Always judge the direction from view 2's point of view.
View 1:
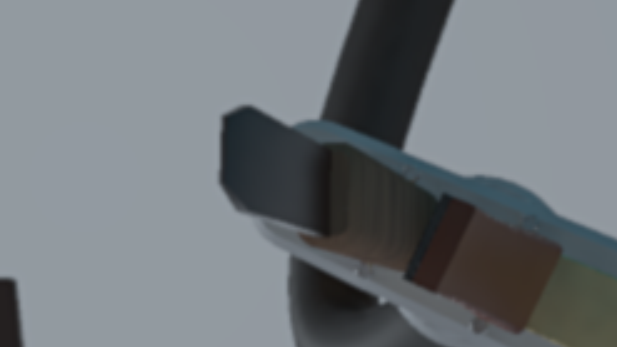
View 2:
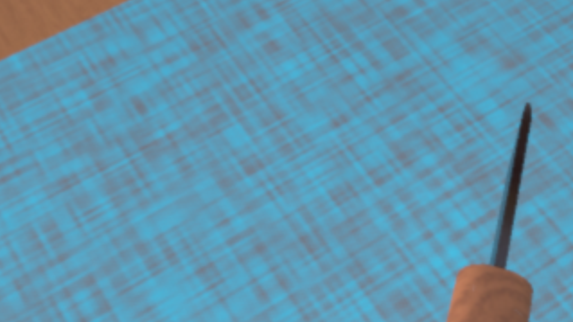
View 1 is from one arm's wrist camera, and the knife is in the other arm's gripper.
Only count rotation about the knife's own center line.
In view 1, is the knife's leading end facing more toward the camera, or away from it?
Toward
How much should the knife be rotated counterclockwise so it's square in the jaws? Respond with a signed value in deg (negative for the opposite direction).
25
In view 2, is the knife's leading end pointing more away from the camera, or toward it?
Away
